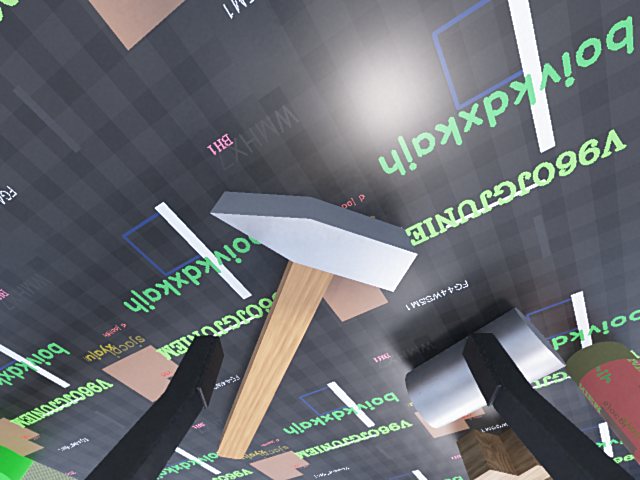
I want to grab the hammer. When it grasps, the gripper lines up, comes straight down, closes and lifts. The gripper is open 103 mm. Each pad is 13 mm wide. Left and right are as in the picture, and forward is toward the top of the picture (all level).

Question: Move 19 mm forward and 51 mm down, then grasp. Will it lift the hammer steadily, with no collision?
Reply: Yes

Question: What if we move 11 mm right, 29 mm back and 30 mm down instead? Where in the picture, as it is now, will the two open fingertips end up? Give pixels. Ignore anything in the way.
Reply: (264, 336) and (448, 334)

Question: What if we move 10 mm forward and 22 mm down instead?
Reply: (231, 291) and (450, 290)

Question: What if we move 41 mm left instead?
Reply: (125, 345) and (369, 344)

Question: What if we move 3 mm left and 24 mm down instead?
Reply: (228, 305) and (437, 303)

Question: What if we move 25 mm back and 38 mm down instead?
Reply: (247, 319) and (426, 318)

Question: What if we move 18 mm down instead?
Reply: (232, 313) and (448, 312)

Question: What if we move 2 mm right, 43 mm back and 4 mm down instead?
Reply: (242, 396) and (444, 394)

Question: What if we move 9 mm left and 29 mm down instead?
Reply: (220, 298) and (423, 297)
